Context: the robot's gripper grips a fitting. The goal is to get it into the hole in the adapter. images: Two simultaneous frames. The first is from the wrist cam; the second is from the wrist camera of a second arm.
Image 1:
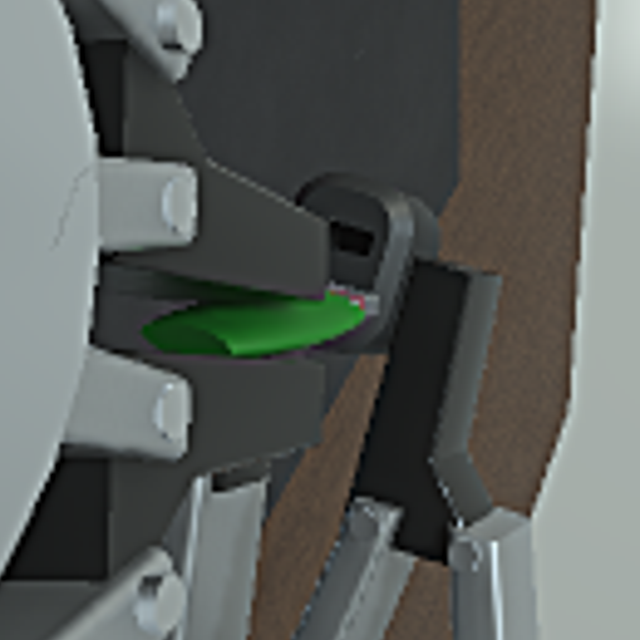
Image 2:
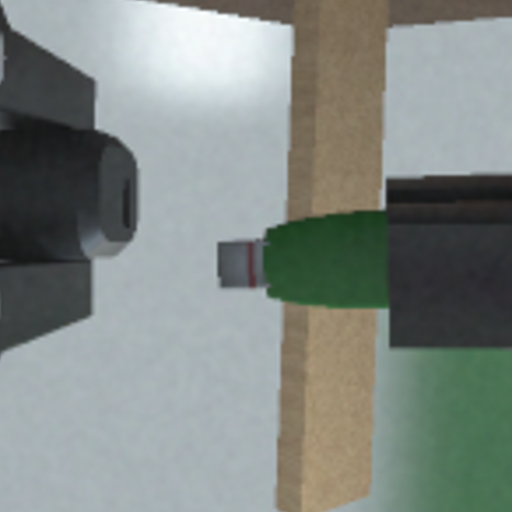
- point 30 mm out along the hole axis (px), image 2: (319, 199)
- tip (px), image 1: (353, 300)

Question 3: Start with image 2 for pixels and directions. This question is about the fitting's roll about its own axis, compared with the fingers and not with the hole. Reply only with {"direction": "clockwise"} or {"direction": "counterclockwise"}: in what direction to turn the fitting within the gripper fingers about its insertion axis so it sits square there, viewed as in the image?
{"direction": "counterclockwise"}

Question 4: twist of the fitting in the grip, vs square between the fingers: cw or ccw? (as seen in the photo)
cw

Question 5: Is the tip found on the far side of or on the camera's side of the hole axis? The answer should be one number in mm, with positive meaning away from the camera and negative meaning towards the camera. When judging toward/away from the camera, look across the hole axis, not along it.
-8

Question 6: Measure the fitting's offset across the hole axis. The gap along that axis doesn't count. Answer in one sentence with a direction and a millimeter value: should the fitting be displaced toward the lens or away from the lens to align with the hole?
It should be displaced 8 mm away from the lens.
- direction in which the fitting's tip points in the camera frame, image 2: [-0.98, 0.06, 0.20]

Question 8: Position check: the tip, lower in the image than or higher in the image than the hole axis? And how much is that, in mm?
10 mm lower
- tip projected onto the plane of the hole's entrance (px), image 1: (394, 308)
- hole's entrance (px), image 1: (346, 238)
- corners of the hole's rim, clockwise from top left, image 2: (123, 177), (130, 178), (129, 227), (123, 227)
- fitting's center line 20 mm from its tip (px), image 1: (277, 319)
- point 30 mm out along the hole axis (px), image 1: (255, 208)
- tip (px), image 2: (221, 265)
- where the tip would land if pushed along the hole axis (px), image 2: (111, 267)
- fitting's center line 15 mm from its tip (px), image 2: (320, 261)

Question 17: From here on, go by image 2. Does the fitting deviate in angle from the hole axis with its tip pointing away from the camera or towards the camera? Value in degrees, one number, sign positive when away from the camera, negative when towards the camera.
11

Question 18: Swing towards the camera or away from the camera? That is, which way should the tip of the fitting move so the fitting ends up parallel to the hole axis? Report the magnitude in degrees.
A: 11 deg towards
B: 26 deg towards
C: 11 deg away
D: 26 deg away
A
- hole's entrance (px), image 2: (126, 202)
